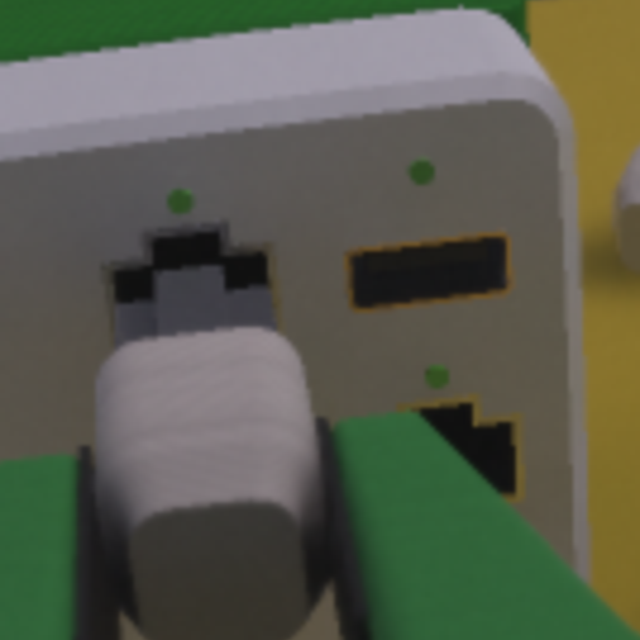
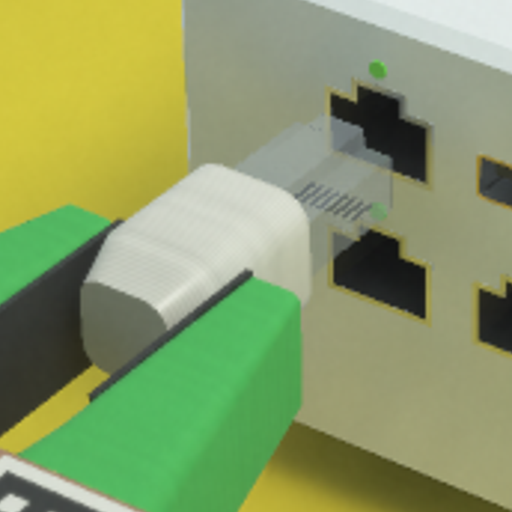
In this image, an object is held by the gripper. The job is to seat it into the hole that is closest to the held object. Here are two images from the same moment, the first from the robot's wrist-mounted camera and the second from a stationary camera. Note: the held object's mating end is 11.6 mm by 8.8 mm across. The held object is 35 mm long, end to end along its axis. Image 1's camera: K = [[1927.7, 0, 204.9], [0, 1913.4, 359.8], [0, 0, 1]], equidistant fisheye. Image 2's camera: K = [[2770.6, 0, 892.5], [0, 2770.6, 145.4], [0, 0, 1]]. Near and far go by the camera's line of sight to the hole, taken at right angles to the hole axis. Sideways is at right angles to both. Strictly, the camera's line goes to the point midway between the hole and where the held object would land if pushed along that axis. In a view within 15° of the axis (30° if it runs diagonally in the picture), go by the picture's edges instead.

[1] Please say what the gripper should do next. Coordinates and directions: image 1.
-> It's lined up and straight, so slide it straight in.
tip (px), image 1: (196, 333)
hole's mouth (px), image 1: (193, 301)
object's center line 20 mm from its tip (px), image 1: (208, 461)
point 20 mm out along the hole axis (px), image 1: (204, 419)
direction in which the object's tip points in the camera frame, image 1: [-0.04, -0.43, 0.90]
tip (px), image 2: (345, 165)
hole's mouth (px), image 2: (379, 138)
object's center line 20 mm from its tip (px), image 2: (223, 260)
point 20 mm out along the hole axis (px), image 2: (261, 230)
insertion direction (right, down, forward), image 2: [0.43, -0.45, 0.78]
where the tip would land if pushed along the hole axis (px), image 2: (379, 138)
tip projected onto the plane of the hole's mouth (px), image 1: (193, 301)
